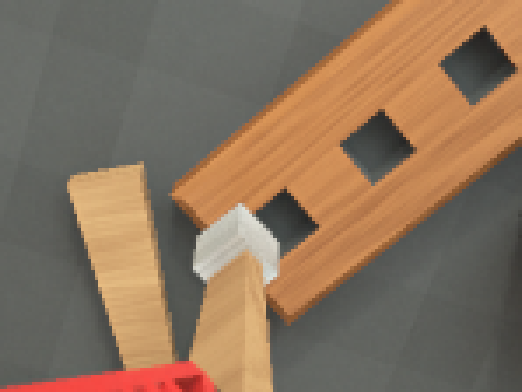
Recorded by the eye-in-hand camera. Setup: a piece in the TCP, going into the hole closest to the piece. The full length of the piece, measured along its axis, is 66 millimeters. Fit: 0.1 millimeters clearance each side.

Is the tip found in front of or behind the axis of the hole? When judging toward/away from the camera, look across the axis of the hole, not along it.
In front
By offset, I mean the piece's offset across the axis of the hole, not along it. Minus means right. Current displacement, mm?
7 mm
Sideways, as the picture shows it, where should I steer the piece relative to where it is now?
Further right
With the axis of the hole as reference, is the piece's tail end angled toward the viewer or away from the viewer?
Away
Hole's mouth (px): (282,224)
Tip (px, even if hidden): (238,238)
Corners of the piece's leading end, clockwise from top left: (199,235), (241,202), (276,241), (235,272)
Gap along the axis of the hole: 14 mm
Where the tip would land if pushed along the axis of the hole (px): (241,212)
